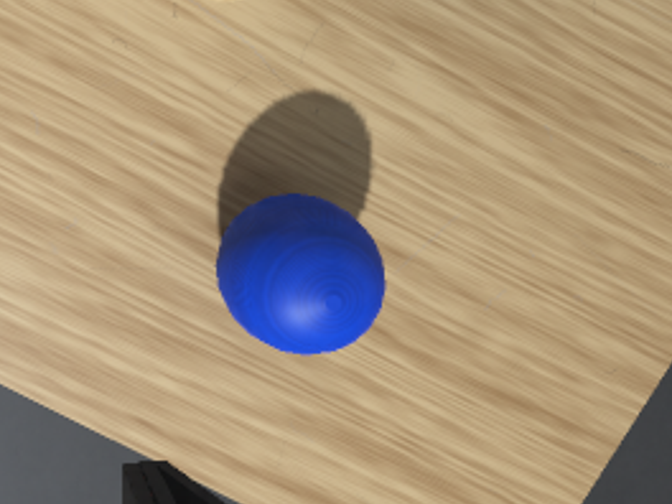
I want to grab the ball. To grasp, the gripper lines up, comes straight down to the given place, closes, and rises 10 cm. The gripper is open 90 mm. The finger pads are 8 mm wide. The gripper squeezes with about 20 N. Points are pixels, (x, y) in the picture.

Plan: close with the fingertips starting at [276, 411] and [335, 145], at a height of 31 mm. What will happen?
It's held firmly, and lifts cleanly.
